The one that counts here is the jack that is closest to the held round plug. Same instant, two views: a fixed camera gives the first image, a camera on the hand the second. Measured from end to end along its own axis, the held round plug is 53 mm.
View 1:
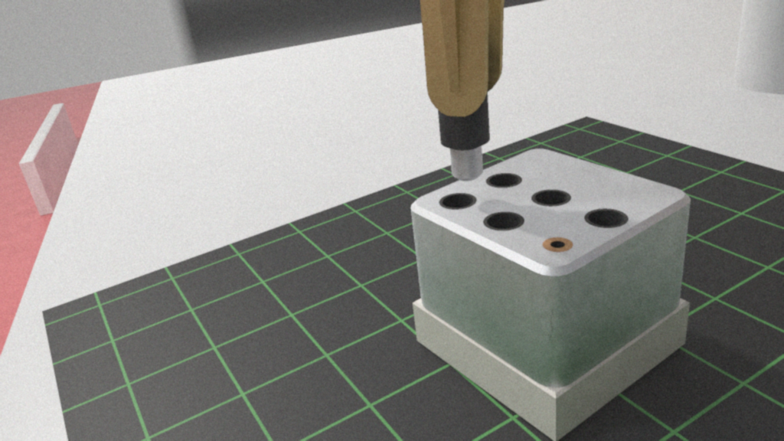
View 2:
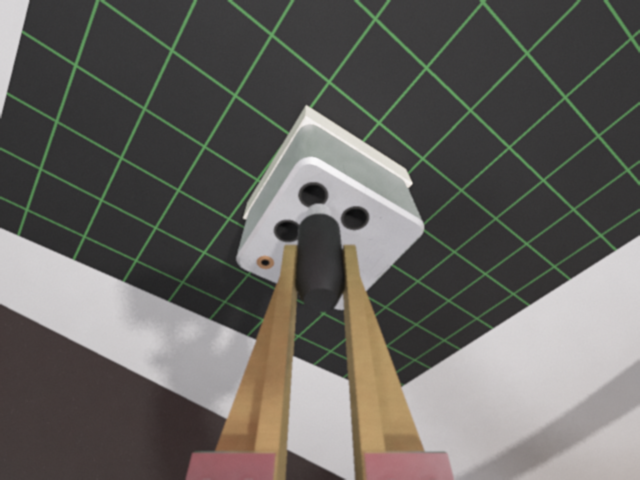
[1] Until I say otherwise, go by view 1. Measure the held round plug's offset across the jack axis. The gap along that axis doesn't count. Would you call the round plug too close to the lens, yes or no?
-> No

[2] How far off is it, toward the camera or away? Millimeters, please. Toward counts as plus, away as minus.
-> -1.1 mm

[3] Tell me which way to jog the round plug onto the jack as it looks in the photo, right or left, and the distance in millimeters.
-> Left, 4.2 millimeters

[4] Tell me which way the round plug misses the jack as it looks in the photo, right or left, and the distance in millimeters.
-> Right, 4.2 millimeters
